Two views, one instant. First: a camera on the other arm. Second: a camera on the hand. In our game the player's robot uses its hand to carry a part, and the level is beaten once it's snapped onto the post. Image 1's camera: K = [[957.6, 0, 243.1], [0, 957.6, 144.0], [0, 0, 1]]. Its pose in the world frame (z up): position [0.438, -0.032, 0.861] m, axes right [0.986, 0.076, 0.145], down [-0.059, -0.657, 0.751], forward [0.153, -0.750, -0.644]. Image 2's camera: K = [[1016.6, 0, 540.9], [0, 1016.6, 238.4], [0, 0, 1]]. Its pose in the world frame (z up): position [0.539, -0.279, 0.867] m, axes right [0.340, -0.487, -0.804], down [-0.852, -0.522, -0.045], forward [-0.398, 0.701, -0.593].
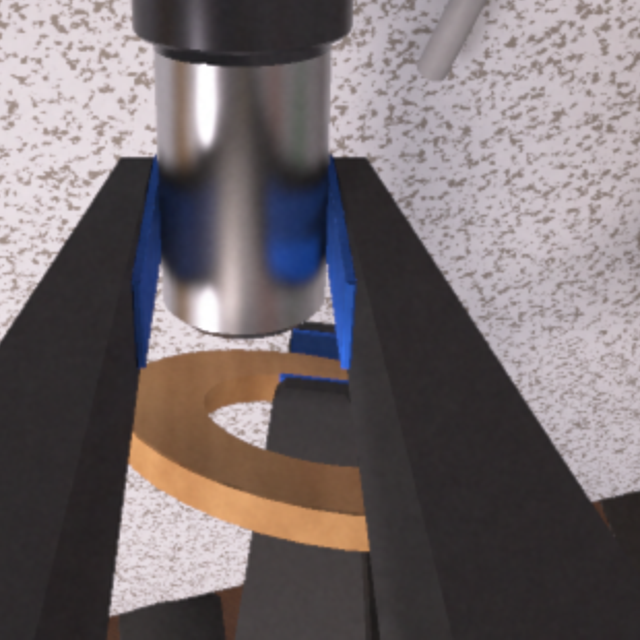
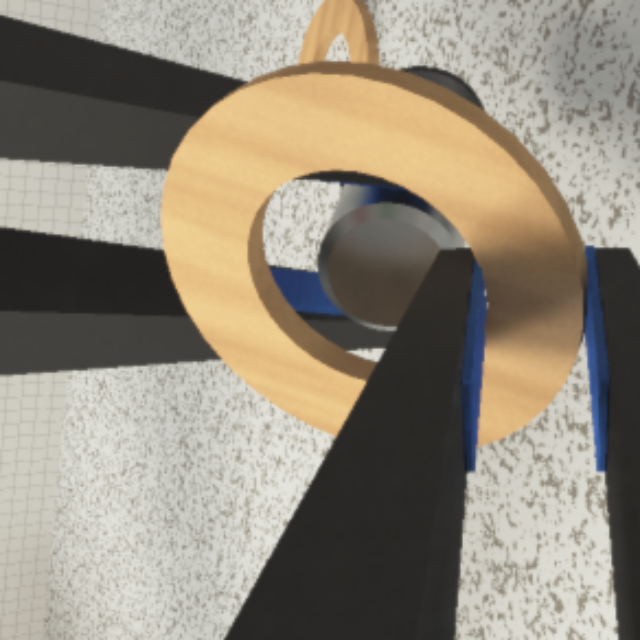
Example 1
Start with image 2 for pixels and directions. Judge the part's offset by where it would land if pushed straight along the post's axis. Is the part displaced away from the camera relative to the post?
No
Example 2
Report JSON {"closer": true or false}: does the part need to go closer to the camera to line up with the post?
{"closer": false}
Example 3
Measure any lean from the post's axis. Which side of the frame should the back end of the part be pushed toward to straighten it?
Right
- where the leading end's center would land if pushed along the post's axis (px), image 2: (392, 212)
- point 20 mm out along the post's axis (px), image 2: (373, 337)
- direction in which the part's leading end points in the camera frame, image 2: [0.24, -0.51, 0.83]
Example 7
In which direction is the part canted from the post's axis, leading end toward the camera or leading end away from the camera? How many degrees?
10° toward
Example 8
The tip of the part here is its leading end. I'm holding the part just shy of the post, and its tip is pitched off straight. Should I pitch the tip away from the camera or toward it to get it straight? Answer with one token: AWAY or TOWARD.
AWAY
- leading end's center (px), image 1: (317, 416)
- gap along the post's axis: 19 mm
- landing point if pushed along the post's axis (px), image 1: (320, 306)
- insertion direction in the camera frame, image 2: [-0.02, -0.43, 0.90]
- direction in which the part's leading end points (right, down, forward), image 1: [0.14, -0.99, -0.09]
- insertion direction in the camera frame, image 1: [-0.01, -0.94, -0.33]
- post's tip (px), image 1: (244, 304)
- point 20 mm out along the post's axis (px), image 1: (244, 419)
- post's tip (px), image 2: (388, 274)
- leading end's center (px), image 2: (377, 266)
